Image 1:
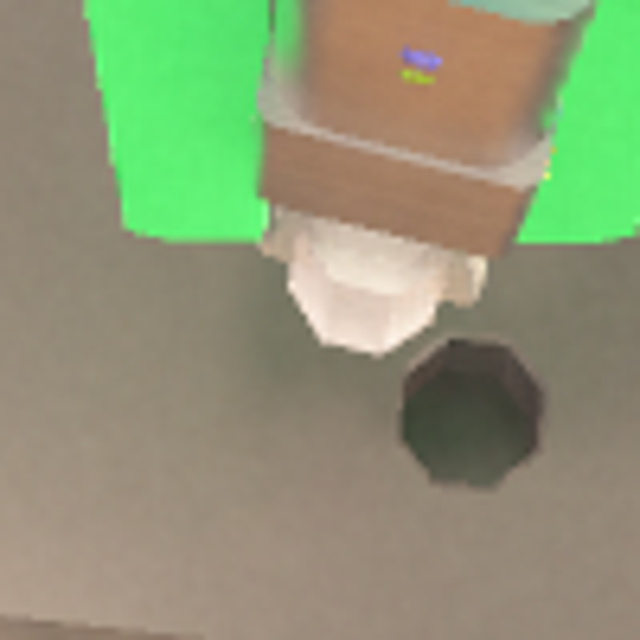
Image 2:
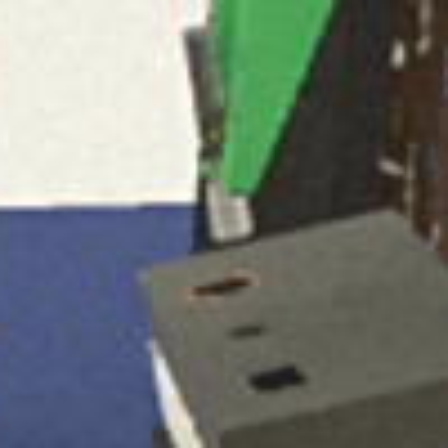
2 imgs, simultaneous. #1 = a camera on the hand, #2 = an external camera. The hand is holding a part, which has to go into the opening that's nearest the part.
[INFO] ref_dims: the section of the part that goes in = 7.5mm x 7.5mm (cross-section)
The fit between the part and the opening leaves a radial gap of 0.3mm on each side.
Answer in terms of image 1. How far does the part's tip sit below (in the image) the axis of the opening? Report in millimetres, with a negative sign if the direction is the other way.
-2.3
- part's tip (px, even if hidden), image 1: [366, 276]
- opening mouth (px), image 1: [471, 411]
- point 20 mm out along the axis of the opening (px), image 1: [503, 313]
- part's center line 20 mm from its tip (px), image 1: [400, 132]
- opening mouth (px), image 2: [247, 331]
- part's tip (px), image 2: [232, 233]
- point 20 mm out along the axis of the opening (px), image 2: [228, 234]
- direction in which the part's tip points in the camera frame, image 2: [0.22, 0.89, 0.41]
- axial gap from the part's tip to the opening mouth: 18.3 mm
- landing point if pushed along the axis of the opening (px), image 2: [249, 321]
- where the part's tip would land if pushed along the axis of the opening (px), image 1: [353, 370]
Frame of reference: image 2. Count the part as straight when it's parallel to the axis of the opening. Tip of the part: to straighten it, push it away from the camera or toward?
Toward
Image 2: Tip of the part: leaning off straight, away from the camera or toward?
Away
